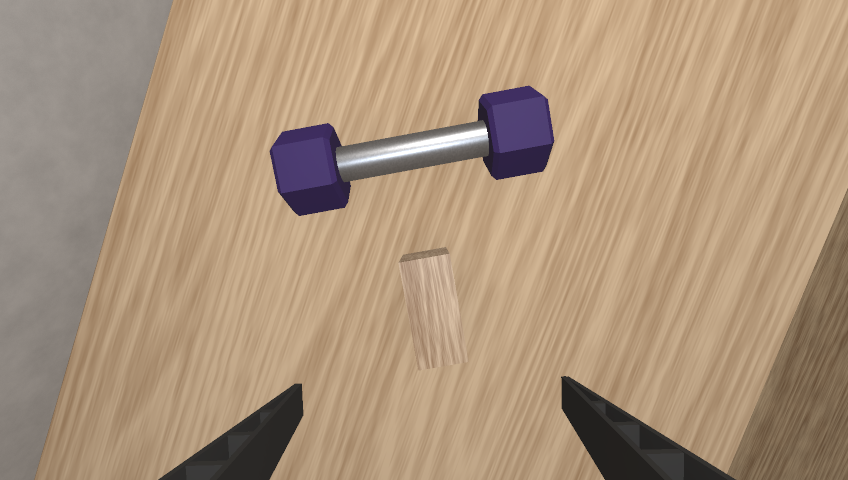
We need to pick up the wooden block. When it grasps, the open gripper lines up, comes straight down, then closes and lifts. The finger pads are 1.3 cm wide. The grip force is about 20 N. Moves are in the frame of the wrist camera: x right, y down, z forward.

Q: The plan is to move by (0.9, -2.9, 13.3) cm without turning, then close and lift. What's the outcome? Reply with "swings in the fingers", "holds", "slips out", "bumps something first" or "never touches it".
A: holds

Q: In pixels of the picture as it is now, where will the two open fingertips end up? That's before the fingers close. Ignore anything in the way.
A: (371, 286) and (509, 282)
